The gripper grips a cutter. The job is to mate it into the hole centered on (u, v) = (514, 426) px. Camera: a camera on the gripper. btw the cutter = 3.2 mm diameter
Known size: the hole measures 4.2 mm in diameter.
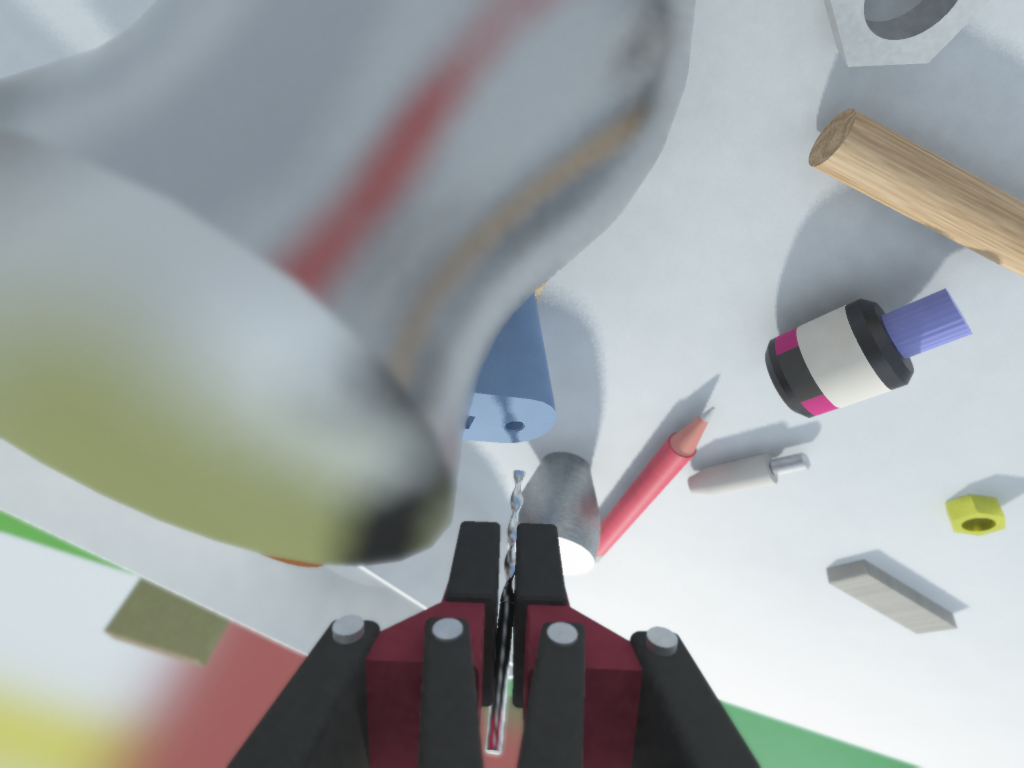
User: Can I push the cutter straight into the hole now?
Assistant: Not yet. Swing the cutter's back end 11° right and 6° to the far side, pivoting on its leading end. Move the cutter 17 mm to the near side. Then guide it straight in.
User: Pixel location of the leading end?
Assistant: (519, 471)
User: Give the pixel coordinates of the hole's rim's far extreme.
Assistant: (515, 431)
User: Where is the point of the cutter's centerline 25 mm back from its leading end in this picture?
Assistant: (510, 567)
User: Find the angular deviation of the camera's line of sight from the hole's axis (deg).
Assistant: 60
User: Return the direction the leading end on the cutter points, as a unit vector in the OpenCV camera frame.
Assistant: [0.09, -0.76, 0.64]
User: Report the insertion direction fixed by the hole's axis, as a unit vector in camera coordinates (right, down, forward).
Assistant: [-0.10, -0.81, 0.58]
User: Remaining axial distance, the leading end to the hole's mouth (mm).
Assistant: 3 mm
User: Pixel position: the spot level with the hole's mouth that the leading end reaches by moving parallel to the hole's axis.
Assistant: (518, 460)
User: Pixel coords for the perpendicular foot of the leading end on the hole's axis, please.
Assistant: (515, 438)
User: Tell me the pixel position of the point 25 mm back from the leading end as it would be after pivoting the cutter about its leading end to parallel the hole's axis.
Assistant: (531, 570)
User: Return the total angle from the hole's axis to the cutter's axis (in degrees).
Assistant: 12
